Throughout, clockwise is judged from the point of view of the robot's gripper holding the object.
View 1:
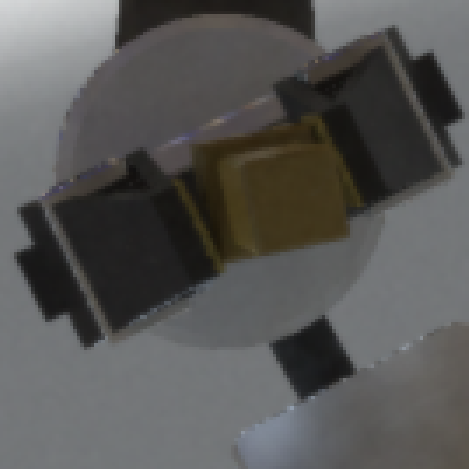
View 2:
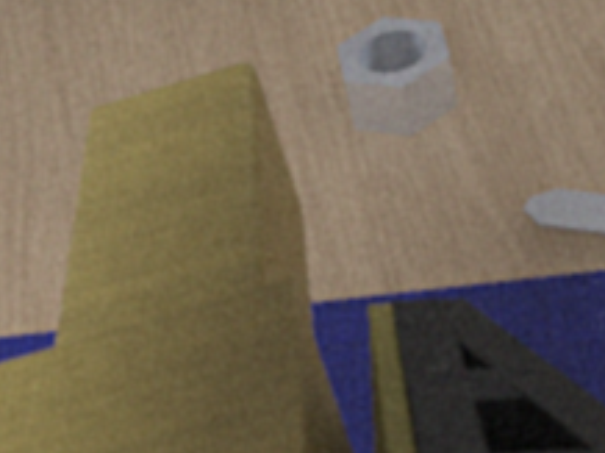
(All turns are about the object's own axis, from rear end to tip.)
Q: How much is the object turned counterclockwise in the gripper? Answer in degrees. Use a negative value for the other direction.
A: +14
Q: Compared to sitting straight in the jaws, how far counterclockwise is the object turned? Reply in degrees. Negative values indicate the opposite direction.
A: +14
